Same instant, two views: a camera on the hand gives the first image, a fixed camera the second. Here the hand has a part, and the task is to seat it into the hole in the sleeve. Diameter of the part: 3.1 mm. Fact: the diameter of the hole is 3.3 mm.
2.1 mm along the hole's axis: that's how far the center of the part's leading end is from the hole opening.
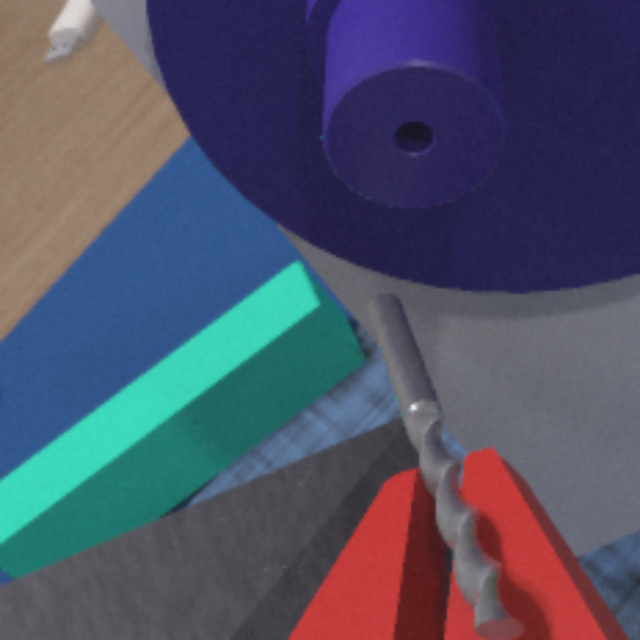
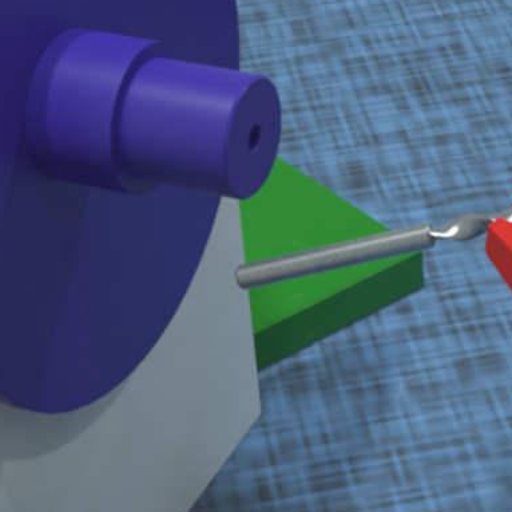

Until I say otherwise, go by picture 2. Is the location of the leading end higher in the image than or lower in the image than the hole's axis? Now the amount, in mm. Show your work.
Leading end at (239, 278), hole at (255, 138)
Gap along the axis ≈ 2.1 mm
Pushed straight in, it lands at (224, 275)
Its miss has a component of 140.3 px down in the image
Scale that way ≈ 8.02 px/mm
Offset = 140.3 / 8.02 = 17.5 mm
=> lower, 17.5 mm
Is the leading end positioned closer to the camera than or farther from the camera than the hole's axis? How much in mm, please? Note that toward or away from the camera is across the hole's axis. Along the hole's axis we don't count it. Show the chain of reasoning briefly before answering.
Picture 2: leading end at (239, 278), hole at (255, 138)
Picture 1: leading end at (384, 308), hole at (414, 138)
Let g be the gap along the axis, d the offset away from picture 2's camera, and s the offset downward in picture 2
s ≈ 17.5 mm
In picture 2 it looks 1.1 mm out along the axis: 0.91 g + 0.42 d - 0.02 s = 1.1
In picture 1 it looks -3.0 mm across the axis (right is positive): 0.99 d - 0.11 s = -3.0
Solving: g = 2.1 mm, d = -1.1 mm
=> closer, 1.1 mm
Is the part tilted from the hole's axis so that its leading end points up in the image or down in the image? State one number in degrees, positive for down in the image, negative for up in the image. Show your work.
Leading end at (239, 278)
30 mm back along its center line: (470, 226)
If it were straight, that would be at (464, 325)
The difference has a component of 98.5 px up in the image
At about 8.38 px/mm, that's 98.5 / 8.38 = 11.8 mm
Its rear end leans asin(11.8 / 30) = 23° that way, so its leading end points down in the image
=> +23
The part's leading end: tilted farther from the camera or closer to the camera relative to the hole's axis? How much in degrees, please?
closer, 5°
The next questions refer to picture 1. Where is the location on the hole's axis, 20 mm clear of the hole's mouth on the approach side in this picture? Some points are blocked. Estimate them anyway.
(418, 297)
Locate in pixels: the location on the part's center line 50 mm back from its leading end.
(481, 579)
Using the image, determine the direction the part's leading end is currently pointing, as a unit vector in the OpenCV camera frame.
[-0.22, -0.13, 0.97]
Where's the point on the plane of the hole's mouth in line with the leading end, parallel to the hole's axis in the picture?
(384, 292)
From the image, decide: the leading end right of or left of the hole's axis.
left
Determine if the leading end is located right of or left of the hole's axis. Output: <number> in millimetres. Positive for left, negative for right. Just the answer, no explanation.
+2.8
